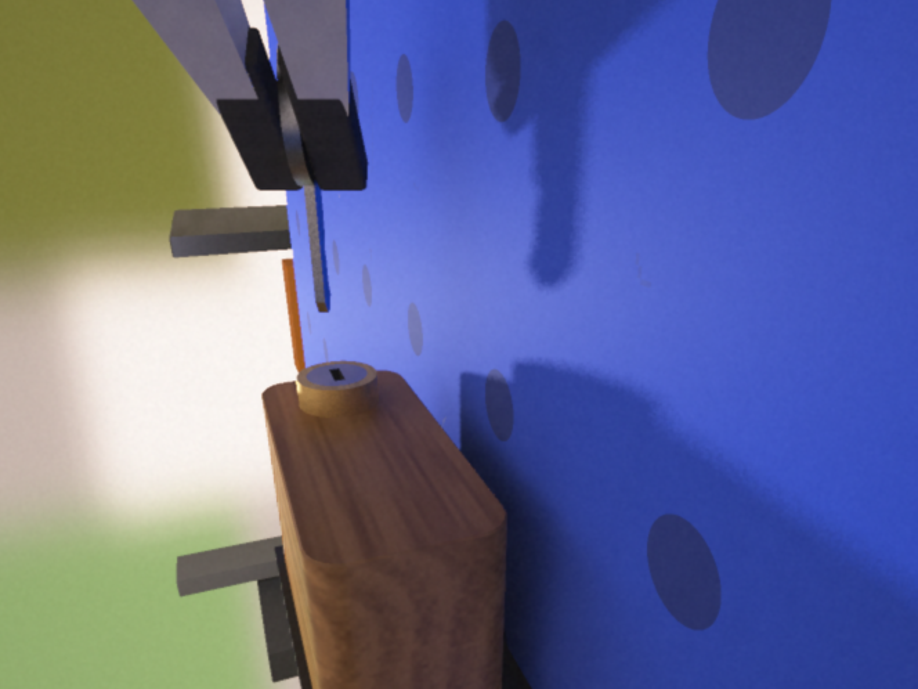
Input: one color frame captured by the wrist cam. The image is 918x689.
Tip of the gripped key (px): (324, 311)
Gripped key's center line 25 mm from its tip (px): (313, 191)
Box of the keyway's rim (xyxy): [328, 368, 345, 381]
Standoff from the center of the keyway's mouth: 11.6 mm
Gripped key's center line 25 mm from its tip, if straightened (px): (313, 191)
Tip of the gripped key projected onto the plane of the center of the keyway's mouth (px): (329, 361)

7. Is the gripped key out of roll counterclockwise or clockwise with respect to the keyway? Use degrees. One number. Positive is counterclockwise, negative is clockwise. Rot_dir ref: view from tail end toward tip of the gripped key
-20

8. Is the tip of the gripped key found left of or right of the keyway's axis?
Left

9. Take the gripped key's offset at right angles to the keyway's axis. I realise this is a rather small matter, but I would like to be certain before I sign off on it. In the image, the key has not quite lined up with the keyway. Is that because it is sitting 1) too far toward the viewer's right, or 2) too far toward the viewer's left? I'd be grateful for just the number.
2

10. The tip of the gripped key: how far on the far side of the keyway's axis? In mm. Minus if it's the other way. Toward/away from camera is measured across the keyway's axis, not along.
+8.7
